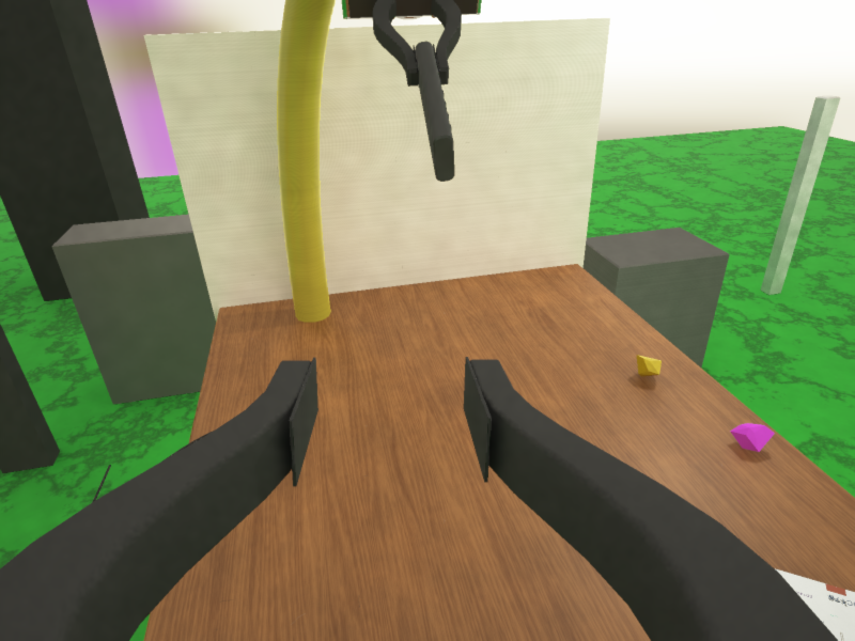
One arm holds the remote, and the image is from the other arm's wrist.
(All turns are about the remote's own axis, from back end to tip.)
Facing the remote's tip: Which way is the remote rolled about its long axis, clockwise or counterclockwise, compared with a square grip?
Counterclockwise
